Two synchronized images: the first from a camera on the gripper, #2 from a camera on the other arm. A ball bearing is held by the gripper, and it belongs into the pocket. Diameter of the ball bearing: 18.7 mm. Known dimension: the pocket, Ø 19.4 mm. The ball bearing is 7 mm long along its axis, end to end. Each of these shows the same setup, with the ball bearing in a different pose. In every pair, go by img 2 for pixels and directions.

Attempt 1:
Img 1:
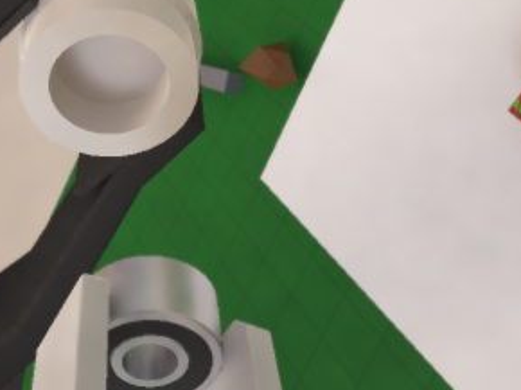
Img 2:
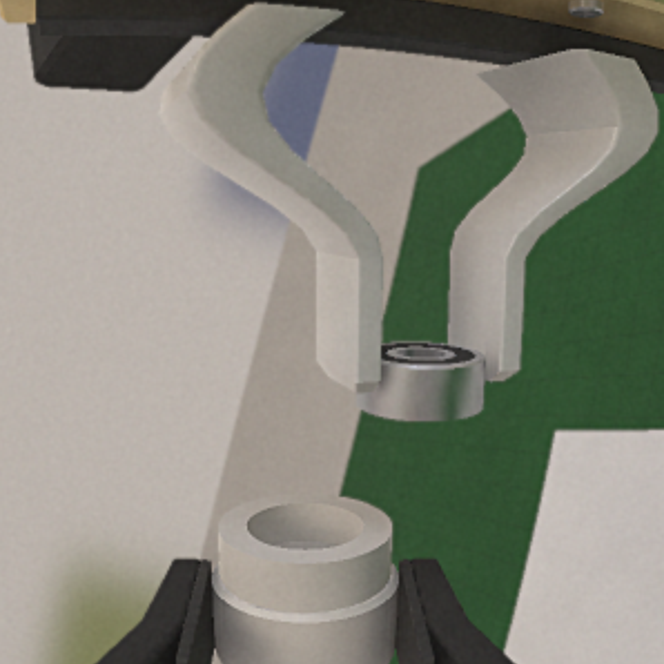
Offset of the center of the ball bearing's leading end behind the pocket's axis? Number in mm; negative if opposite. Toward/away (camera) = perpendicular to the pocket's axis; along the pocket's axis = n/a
-8.1

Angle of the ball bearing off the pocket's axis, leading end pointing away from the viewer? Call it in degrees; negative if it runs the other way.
1

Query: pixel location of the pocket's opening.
[305, 524]

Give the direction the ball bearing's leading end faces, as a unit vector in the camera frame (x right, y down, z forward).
[0.00, 0.98, 0.19]

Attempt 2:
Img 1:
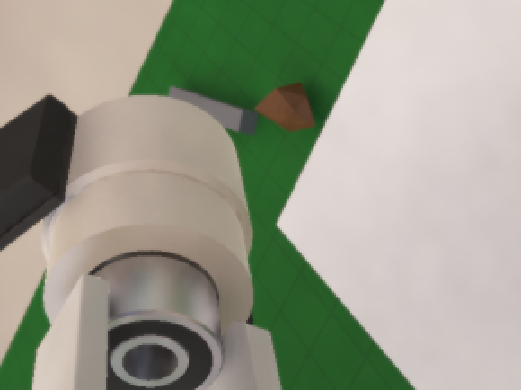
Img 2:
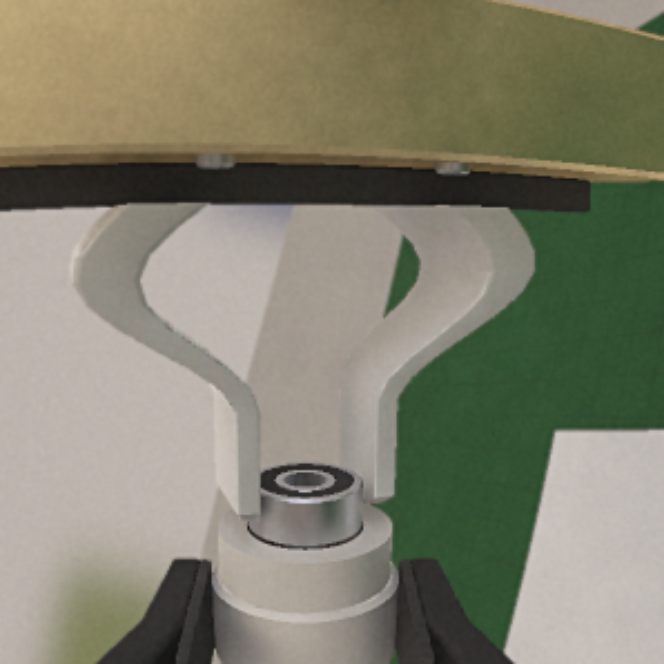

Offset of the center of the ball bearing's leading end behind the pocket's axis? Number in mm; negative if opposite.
0.0

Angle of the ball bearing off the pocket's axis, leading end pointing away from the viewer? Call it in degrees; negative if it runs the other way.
0

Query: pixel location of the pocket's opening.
[305, 524]

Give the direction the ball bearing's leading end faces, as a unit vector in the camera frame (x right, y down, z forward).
[0.00, 0.98, 0.18]

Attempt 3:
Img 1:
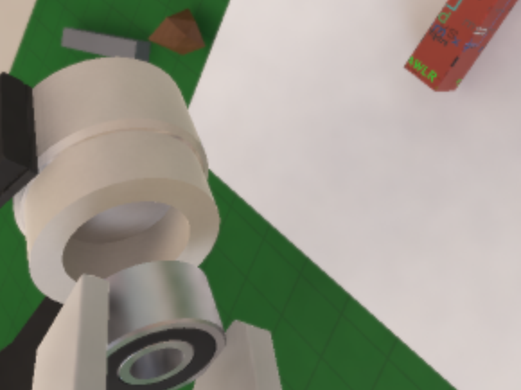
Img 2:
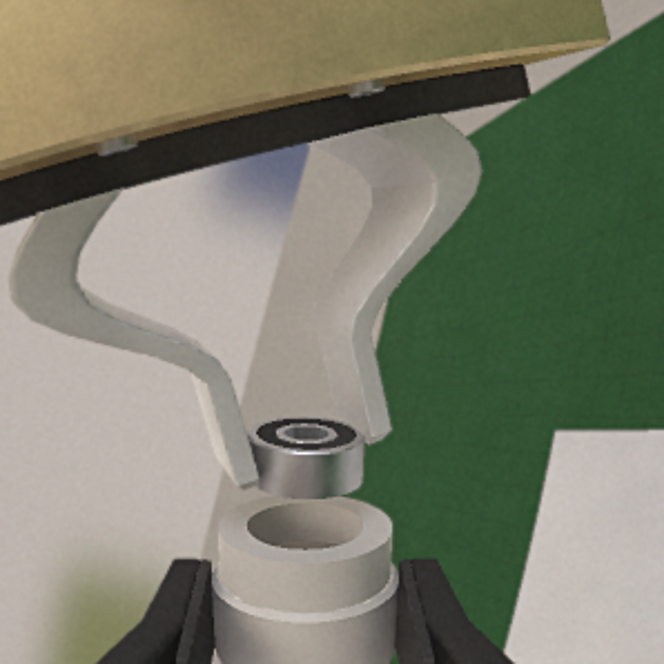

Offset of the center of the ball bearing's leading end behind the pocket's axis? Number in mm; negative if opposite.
0.3

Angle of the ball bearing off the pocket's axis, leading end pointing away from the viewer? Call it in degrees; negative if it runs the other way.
2

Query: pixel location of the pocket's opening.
[305, 524]

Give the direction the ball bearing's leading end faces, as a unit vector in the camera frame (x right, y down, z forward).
[-0.03, 0.98, 0.21]

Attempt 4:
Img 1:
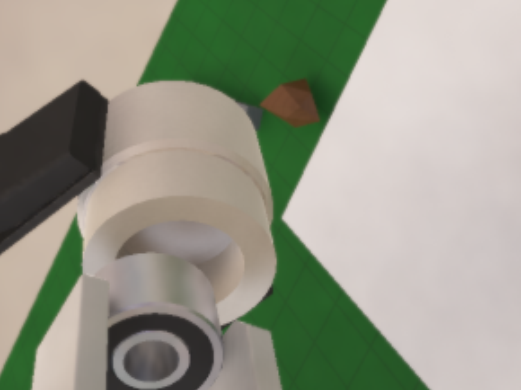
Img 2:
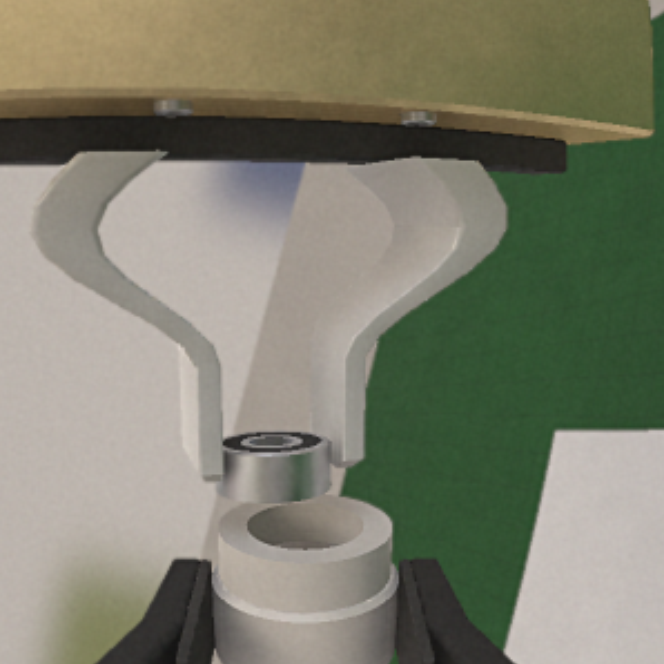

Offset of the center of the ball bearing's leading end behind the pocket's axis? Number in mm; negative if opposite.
-1.7

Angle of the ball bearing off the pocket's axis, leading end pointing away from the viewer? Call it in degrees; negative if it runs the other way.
-6

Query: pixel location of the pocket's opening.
[305, 524]

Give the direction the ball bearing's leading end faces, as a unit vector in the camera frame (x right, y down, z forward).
[0.02, 1.00, 0.09]
